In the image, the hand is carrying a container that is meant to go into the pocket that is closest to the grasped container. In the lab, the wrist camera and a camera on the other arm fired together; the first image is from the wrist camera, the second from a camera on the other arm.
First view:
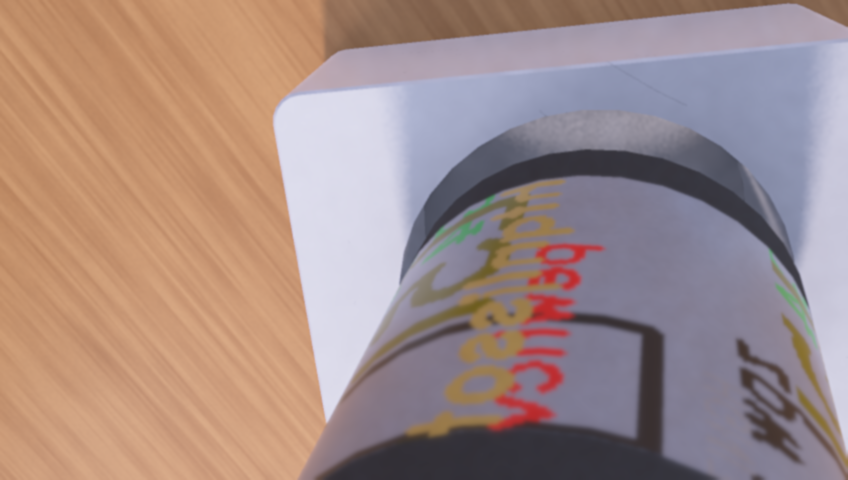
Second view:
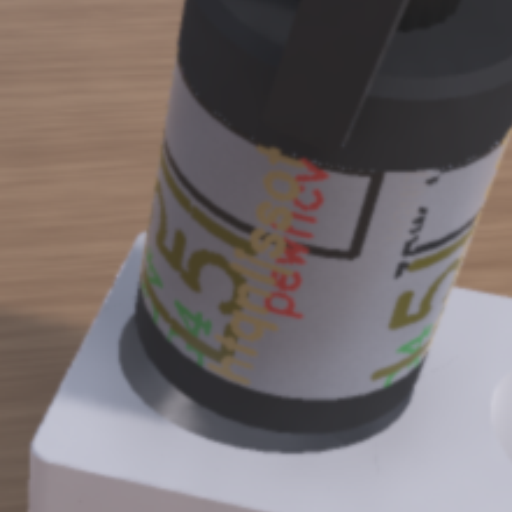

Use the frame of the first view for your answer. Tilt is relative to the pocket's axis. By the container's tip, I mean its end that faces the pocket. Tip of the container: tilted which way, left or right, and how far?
8° to the right

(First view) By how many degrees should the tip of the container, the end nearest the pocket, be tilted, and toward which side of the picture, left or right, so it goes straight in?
8° to the left

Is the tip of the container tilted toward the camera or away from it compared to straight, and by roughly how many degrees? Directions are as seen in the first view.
Toward the camera, 4°

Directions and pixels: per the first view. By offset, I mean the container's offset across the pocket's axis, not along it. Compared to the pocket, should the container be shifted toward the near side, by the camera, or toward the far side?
Toward the near side, 1.3 mm.

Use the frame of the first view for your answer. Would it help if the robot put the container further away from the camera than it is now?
No

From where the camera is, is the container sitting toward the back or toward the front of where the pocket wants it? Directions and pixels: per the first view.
back
